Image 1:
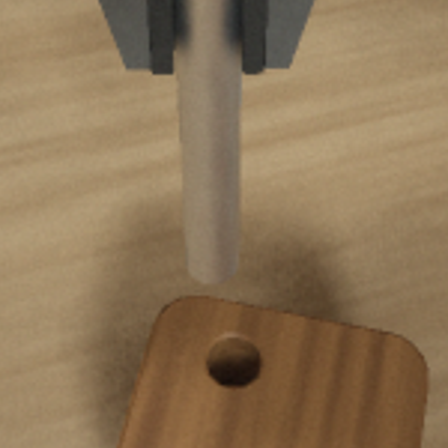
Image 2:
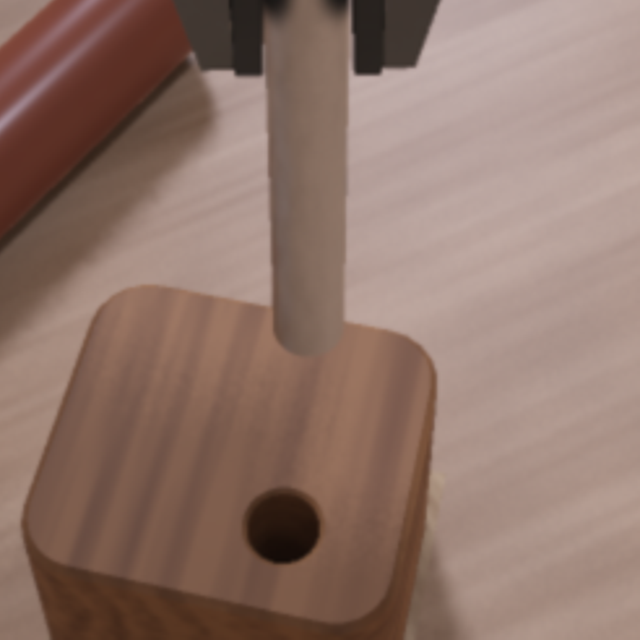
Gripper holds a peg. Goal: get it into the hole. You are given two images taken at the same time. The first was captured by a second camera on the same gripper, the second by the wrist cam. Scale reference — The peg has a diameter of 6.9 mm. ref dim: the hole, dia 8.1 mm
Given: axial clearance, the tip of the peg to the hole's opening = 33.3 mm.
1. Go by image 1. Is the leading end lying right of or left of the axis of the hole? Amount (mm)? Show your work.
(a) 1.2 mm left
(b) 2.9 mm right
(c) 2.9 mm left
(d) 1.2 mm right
Leading end at (212, 261), hole at (233, 360)
Gap along the axis ≈ 33.3 mm
Pushed straight in, it lands at (213, 386)
Its miss has a component of 20.0 px left
Scale that way ≈ 6.82 px/mm
Offset = 20.0 / 6.82 = 2.9 mm
Answer: c

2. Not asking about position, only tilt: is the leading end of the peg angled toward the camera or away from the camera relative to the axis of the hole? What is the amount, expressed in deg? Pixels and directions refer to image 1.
away, 2°

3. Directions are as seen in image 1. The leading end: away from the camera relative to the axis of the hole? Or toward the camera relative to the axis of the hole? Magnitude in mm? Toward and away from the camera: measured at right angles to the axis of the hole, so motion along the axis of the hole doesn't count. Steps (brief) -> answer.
Image 1: leading end at (212, 261), hole at (233, 360)
Image 2: leading end at (308, 328), hole at (283, 526)
Let g be the gap along the axis, d the offset away from image 1's camera, and s the offset to the right in image 1
s ≈ -2.9 mm
In image 1 it looks 12.1 mm out along the axis: 0.47 g + 0.88 d + 0.01 s = 12.1
In image 2 it looks 18.0 mm out along the axis: 0.43 g - 0.9 d + 0.05 s = 18.0
Solving: g = 33.5 mm, d = -4.1 mm
Answer: toward, 4.1 mm

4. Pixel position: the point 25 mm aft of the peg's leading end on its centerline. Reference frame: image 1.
(210, 149)

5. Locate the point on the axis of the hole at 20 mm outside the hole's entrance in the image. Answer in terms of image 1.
(234, 288)

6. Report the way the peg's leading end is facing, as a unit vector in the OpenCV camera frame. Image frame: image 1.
[0.00, 0.67, 0.74]

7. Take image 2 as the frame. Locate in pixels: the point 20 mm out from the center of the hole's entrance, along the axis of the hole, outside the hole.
(279, 435)

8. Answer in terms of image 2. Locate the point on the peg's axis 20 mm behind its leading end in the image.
(307, 199)

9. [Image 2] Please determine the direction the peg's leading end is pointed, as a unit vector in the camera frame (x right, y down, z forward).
[-0.01, 0.73, 0.69]

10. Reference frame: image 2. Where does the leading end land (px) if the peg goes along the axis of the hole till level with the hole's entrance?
(310, 490)

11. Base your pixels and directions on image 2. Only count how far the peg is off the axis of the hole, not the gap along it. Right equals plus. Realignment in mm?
-3.1 mm

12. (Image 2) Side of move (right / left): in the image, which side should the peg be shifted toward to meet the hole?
Left

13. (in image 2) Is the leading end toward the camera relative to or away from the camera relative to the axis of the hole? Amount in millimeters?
away, 4.0 mm

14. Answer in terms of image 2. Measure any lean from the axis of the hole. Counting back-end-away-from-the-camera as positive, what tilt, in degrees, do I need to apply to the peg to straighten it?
-2 degrees
